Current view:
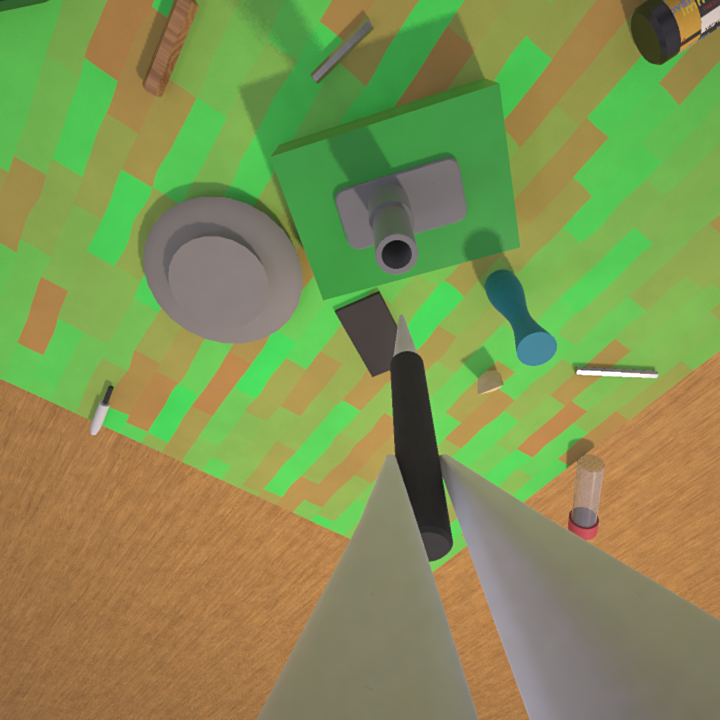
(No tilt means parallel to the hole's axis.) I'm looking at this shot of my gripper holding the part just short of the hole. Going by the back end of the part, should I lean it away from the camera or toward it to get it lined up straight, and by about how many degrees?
Away from the camera, 1.7°

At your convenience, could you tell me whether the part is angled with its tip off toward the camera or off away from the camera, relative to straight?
Away

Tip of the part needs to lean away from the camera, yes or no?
No

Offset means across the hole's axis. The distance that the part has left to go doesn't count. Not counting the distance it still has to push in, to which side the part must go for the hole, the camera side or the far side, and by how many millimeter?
To the camera side, 25.4 mm.

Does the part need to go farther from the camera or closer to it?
Closer to the camera, by 25.4 mm.

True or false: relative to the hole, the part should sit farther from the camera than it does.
False
